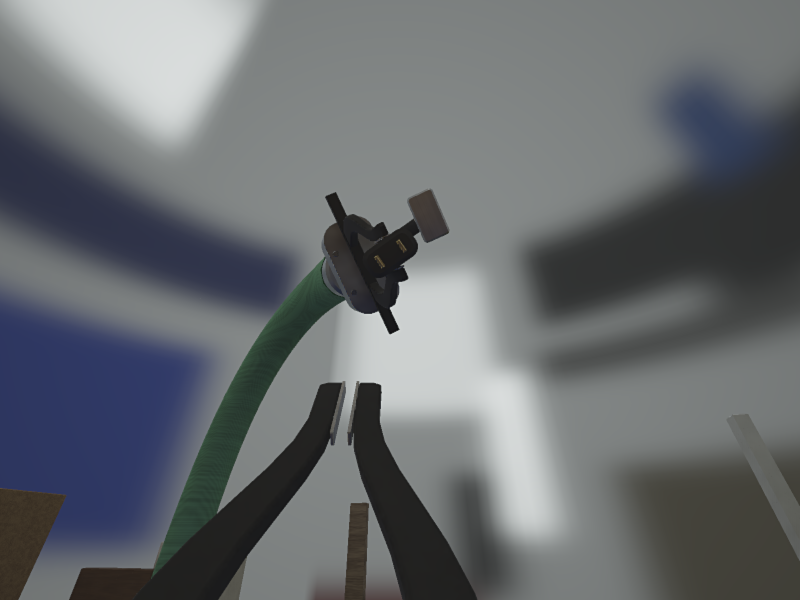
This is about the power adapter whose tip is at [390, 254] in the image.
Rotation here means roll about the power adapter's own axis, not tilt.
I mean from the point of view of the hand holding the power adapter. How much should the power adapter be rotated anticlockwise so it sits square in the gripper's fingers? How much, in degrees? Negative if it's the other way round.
11
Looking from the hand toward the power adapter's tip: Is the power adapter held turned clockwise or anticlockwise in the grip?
clockwise
